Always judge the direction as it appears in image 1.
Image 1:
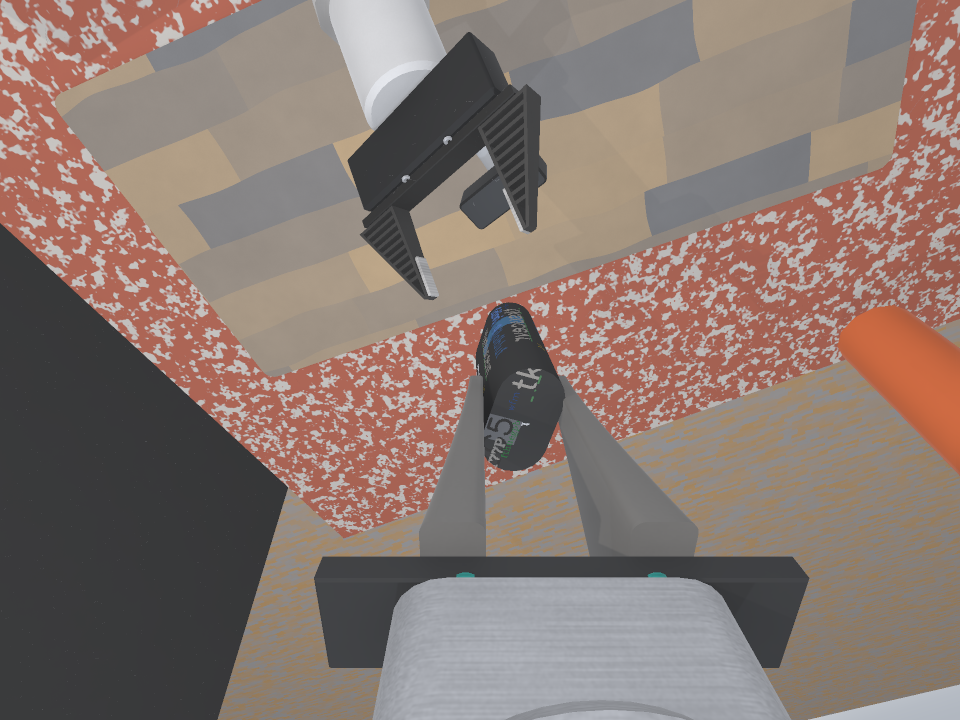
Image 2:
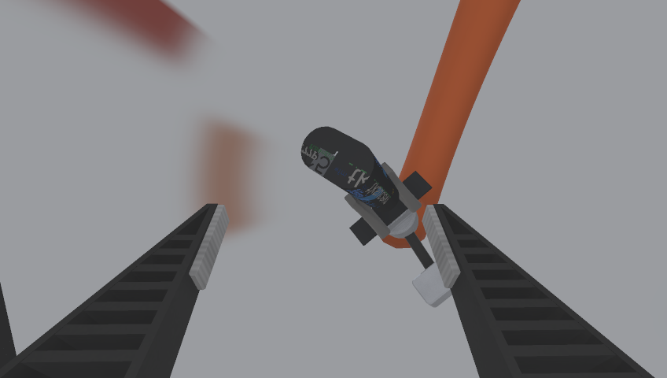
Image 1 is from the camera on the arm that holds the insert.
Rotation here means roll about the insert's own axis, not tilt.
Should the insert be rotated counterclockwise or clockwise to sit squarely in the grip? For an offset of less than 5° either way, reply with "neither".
Counterclockwise
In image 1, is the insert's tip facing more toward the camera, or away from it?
Away
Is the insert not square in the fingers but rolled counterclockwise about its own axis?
No
